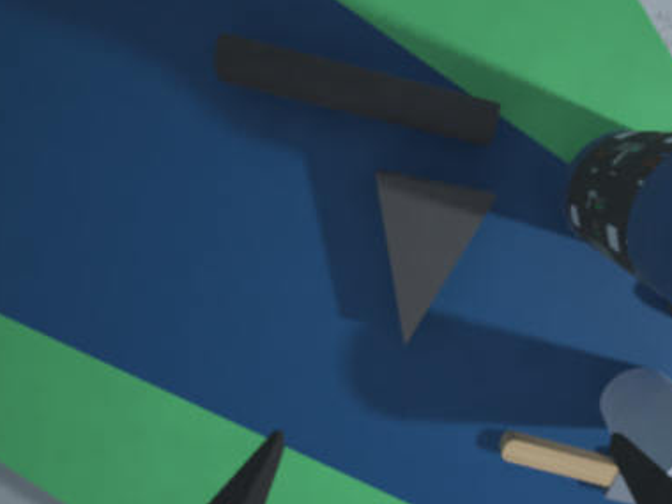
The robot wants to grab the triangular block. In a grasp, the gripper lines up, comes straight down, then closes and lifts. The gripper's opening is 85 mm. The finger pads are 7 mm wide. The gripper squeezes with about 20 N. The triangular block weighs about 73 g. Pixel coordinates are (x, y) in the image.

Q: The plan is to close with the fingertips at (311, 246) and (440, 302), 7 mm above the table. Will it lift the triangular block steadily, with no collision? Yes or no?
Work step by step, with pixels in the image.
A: Way in: clear.
The fingers overlap it by 19 mm from their tips.
Width at the pads: 20 mm
Once gripped, the pads press on it about 20° from head-on.
Weight: about 73 g
Center of mass: (424, 238), 34 mm horizontally from the middle of where it's gripped
The pads can hold that.
Answer: Yes
